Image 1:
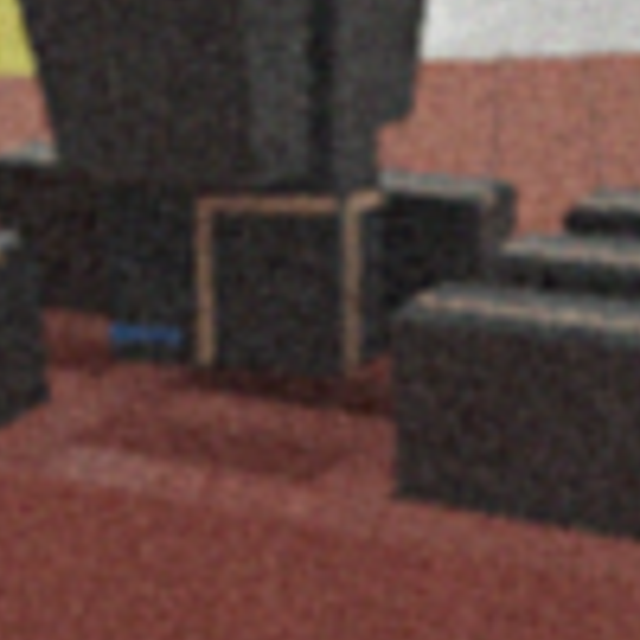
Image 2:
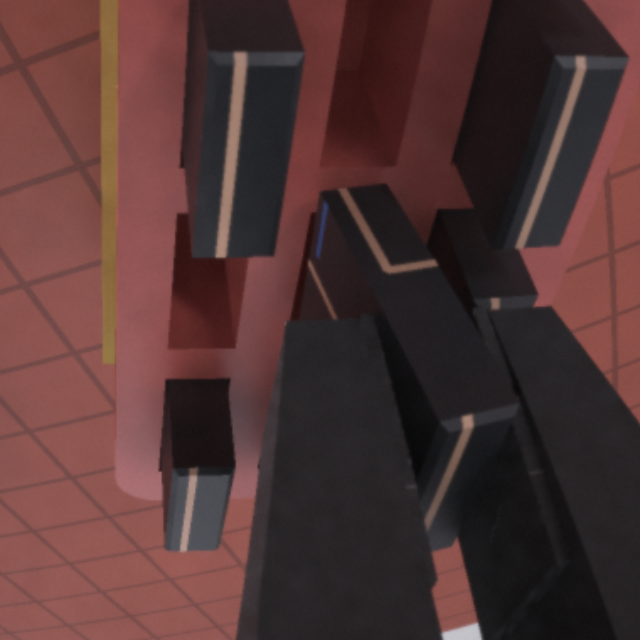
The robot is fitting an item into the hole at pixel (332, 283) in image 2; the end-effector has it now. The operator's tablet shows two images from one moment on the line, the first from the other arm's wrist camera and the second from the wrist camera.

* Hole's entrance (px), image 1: (300, 388)
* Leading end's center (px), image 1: (243, 365)
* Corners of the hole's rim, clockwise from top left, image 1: (158, 386), (210, 356), (447, 390), (400, 422)
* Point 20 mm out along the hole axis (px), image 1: (293, 143)
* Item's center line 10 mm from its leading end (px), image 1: (241, 243)
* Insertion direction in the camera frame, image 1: [0.07, 0.88, 0.46]
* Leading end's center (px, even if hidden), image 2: (337, 261)
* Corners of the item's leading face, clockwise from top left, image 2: (323, 191), (376, 185), (348, 322), (300, 329)
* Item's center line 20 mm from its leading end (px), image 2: (402, 395)
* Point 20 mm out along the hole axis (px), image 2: (363, 424)
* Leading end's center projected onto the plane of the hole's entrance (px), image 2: (334, 252)
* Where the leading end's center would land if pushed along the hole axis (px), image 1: (244, 382)
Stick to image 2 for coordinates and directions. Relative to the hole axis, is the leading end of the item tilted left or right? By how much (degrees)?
9° left
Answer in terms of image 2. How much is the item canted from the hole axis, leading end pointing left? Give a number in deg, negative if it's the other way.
9
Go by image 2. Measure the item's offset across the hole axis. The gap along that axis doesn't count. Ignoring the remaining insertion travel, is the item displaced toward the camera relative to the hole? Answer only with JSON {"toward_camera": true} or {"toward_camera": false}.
{"toward_camera": true}
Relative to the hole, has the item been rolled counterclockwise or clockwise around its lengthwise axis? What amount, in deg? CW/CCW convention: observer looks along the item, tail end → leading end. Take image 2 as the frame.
0°
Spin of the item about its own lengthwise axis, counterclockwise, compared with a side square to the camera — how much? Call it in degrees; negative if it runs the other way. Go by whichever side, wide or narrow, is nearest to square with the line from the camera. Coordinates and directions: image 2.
-27
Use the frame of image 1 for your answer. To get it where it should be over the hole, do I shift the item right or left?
right
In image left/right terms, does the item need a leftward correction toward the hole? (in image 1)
No
